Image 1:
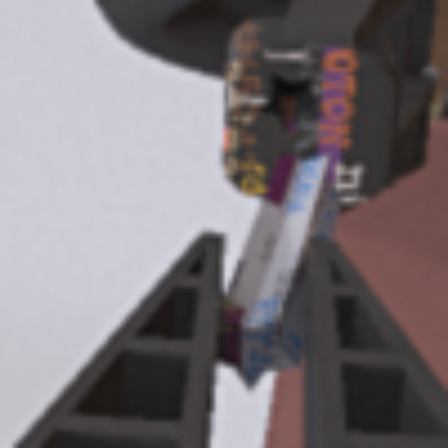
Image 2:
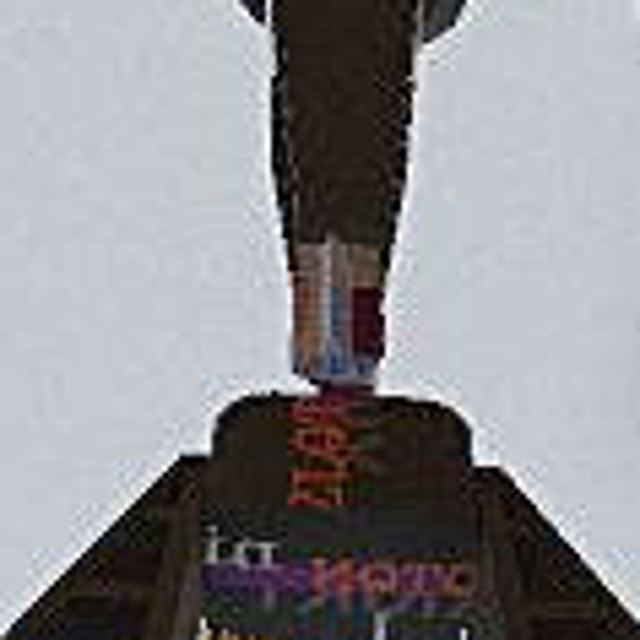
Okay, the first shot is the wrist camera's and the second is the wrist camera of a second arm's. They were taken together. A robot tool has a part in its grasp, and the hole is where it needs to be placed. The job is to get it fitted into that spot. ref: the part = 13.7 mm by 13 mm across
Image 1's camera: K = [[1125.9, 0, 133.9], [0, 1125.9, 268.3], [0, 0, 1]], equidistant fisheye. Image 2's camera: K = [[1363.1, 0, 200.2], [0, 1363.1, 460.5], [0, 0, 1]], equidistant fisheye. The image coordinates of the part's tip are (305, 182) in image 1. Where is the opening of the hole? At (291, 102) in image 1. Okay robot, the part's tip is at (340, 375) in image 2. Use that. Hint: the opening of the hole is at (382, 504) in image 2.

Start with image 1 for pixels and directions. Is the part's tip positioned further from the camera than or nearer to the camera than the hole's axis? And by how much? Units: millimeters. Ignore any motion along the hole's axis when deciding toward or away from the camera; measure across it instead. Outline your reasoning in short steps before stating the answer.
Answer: Image 1: leading end at (305, 182), hole at (291, 102)
Image 2: leading end at (340, 375), hole at (382, 504)
Let g be the gap along the axis, d the offset away from image 1's camera, and s the offset to the right in image 1
s ≈ 1.9 mm
In image 1 it looks 14.2 mm out along the axis: 0.39 g + 0.92 d - 0.01 s = 14.2
In image 2 it looks 18.1 mm out along the axis: 0.75 g + 0.11 d + 0.65 s = 18.1
Solving: g = 21.6 mm, d = 6.3 mm
Final answer: further, 6.3 mm
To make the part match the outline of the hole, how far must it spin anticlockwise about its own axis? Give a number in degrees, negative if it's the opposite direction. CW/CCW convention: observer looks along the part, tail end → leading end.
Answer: -5
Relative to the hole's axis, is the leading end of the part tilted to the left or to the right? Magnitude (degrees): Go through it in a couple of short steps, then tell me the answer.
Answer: Leading end at (305, 182)
50 mm back along its center line: (251, 345)
If it were straight, that would be at (310, 349)
The difference has a component of 59.2 px to the left
At about 7.2 px/mm, that's 59.2 / 7.2 = 8.2 mm
Its tail end leans asin(8.2 / 50) = 9° that way, so its leading end points to the right
Final answer: right, 9°
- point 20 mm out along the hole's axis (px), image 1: (293, 147)
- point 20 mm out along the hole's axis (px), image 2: (382, 398)
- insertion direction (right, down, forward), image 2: [-0.09, 0.73, -0.68]
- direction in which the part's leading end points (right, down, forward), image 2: [-0.09, 0.61, -0.79]
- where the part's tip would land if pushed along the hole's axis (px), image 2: (337, 490)
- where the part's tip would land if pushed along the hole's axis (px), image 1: (302, 131)
